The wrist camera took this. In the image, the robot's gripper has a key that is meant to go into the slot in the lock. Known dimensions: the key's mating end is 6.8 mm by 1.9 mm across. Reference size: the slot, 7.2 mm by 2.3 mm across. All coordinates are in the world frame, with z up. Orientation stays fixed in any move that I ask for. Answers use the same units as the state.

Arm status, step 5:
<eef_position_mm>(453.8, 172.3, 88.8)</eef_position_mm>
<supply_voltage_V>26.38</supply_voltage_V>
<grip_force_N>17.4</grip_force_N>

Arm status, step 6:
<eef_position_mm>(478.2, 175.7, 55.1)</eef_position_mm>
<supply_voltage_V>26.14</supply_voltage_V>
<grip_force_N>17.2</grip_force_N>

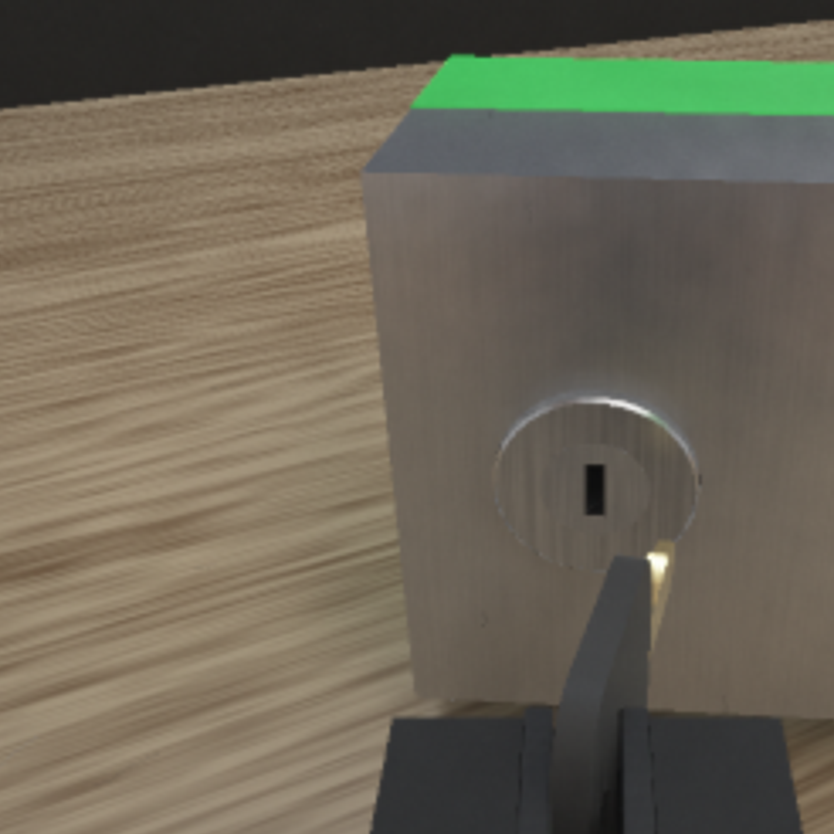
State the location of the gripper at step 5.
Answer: (453.8, 172.3, 88.8)
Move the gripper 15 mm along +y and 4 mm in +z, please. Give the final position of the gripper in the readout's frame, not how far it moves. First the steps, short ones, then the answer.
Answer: Now at (478.2, 175.7, 55.1)
Move by (0.0, 15.0, 4.0)
x: 478.2 + 0.0 = 478.2
y: 175.7 + 15.0 = 190.7
z: 55.1 + 4.0 = 59.1
=> (478.2, 190.7, 59.1)
